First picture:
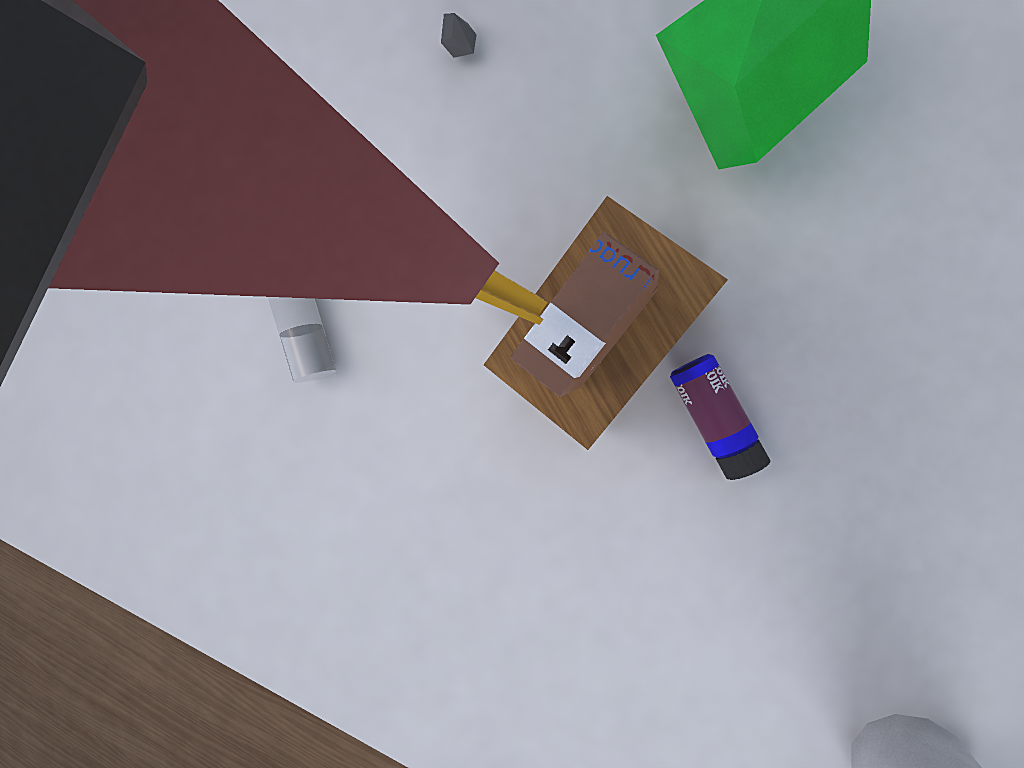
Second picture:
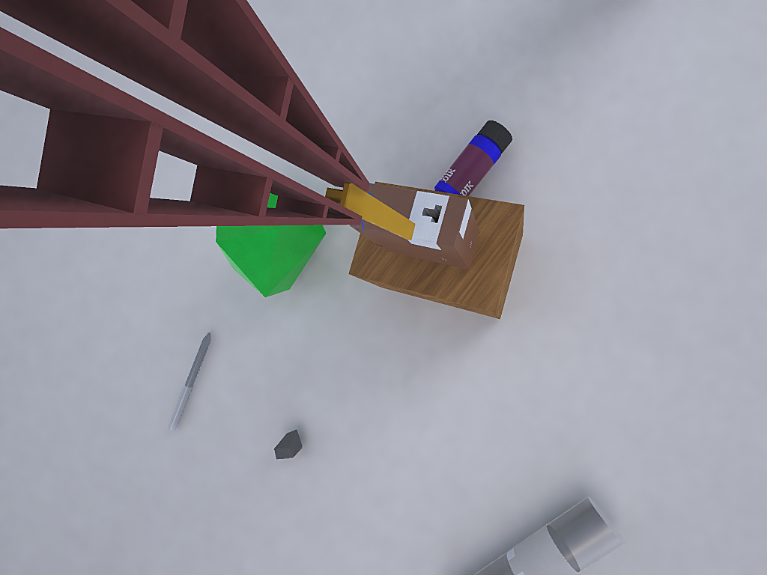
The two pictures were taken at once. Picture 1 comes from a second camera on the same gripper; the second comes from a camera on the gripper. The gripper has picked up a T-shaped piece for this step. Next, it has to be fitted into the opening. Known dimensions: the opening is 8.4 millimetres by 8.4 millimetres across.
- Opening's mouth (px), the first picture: [563, 347]
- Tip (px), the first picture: [538, 309]
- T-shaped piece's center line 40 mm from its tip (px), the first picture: [491, 286]
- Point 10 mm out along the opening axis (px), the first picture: [559, 347]
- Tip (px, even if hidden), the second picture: [405, 230]
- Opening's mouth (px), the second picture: [431, 212]
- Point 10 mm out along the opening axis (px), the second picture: [426, 205]
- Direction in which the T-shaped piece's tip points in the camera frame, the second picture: [0.36, 0.02, 0.93]
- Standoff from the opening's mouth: 11.2 mm
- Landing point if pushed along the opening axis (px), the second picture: [412, 237]
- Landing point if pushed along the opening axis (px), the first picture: [544, 312]
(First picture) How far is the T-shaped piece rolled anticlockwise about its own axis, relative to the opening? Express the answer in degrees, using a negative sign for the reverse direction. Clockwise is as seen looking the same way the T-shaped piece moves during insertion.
0.0
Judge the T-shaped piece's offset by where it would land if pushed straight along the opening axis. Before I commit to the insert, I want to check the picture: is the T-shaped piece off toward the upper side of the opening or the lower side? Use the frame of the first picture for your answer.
It's off toward the upper side in the picture.
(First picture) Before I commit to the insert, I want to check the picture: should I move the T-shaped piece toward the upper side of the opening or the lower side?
Move it toward the lower side in the picture.
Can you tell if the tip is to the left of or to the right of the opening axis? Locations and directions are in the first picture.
Left
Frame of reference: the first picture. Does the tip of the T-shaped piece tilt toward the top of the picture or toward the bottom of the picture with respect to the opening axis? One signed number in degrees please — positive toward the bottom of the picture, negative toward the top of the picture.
4.0
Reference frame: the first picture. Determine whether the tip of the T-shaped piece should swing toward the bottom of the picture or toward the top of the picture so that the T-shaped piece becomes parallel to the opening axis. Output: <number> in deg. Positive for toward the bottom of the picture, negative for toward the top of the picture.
-4.0
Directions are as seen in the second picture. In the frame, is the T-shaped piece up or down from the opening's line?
It's down from the line in the frame.
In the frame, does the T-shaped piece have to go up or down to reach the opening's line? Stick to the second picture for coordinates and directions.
It has to go up in the frame.
